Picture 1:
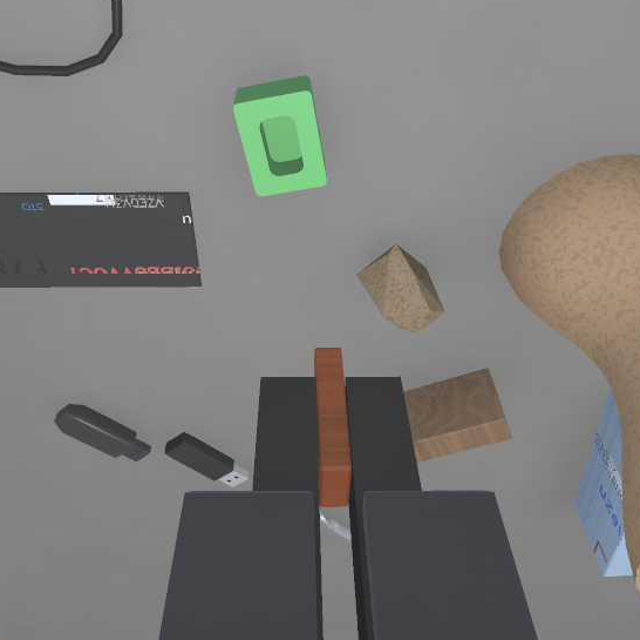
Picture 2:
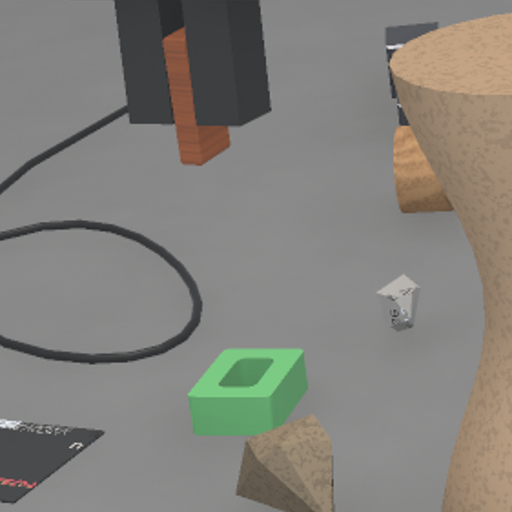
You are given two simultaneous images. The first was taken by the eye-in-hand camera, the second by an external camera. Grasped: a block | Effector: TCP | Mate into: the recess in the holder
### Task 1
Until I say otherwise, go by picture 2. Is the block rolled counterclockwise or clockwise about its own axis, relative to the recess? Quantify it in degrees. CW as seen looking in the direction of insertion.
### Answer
10° clockwise

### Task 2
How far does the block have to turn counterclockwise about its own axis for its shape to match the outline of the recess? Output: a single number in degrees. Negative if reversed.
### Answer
+10

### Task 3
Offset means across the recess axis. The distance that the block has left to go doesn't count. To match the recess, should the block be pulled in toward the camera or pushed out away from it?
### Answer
Pushed out

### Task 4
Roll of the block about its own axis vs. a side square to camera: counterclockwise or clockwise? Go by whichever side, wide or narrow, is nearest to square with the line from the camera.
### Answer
clockwise

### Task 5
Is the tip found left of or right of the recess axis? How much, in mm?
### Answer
2.2 mm left

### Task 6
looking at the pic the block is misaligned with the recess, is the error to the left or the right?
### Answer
to the left

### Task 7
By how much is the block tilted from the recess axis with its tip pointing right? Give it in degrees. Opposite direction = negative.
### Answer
0
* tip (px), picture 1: (327, 367)
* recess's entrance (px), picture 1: (282, 146)
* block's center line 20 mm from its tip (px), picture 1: (331, 438)
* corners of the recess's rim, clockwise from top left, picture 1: (257, 120), (293, 113), (305, 171), (271, 177)
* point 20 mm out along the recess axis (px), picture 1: (281, 181)
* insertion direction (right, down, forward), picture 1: [-0.01, -0.66, 0.75]
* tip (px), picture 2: (206, 156)
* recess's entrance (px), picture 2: (246, 372)
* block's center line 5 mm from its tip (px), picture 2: (203, 136)
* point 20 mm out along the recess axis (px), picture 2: (236, 302)
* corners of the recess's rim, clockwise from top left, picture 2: (238, 357), (276, 357), (254, 387), (215, 387)
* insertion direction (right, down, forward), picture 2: [0.08, 0.92, 0.38]
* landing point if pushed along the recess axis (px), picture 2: (243, 409)
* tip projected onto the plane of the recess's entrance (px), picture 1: (317, 207)
